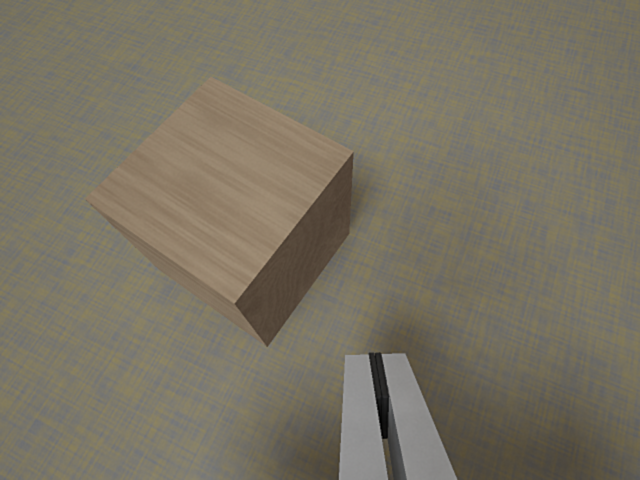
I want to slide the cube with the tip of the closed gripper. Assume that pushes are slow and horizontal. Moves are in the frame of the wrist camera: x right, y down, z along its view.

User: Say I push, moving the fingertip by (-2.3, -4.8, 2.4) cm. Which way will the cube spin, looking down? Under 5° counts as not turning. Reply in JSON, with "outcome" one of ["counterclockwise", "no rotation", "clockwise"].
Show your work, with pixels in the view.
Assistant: The push goes from (374, 372) to (290, 193).
In the view, it goes mostly up.
The center of mass is at (240, 219). Projected to the push's height, it's at (230, 195).
The push's line passes right of the center of mass.
Pushing up, right of the center of mass, turns it counterclockwise.
Answer: {"outcome": "counterclockwise"}

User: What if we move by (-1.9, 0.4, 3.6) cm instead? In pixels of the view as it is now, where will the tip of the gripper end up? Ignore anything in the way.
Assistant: (304, 350)
